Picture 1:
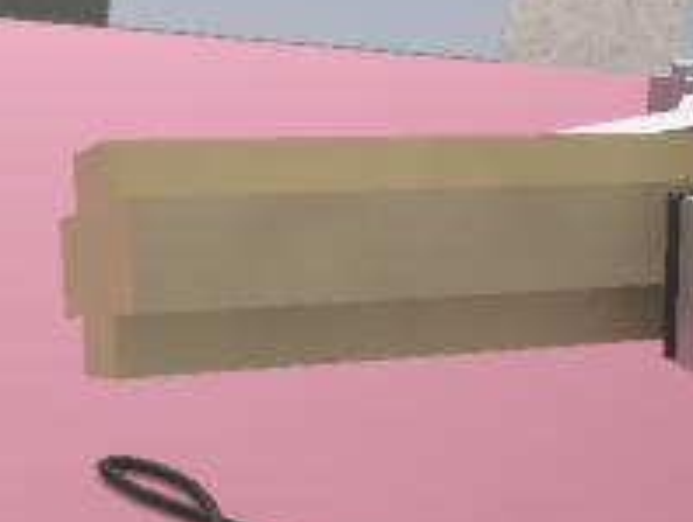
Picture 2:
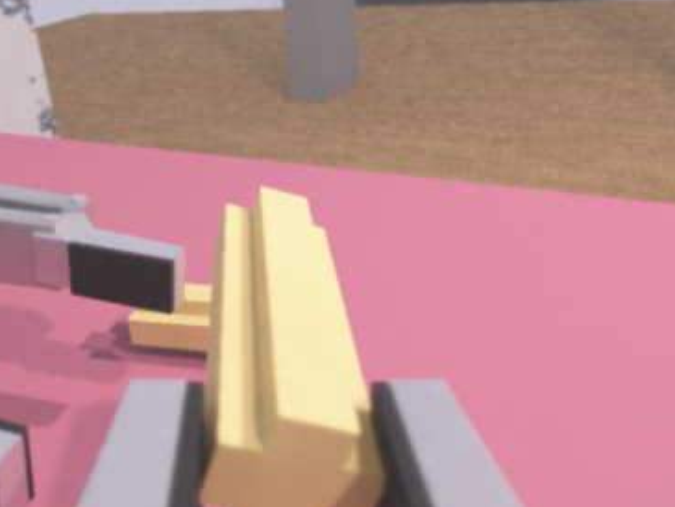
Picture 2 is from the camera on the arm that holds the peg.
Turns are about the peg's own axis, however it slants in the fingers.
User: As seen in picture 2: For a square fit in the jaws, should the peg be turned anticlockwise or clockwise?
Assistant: anticlockwise
